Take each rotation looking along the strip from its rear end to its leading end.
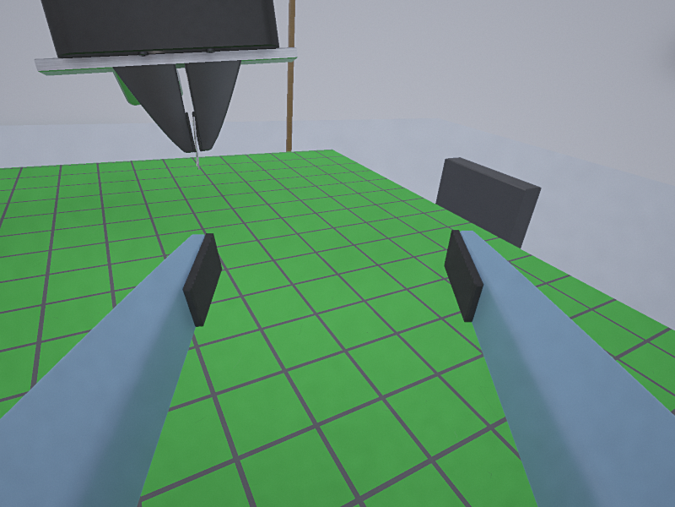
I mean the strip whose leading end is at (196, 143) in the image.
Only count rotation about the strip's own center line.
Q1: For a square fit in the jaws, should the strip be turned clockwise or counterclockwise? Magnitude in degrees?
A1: Clockwise, 6°
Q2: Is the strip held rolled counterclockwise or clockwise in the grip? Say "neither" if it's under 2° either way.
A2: Counterclockwise
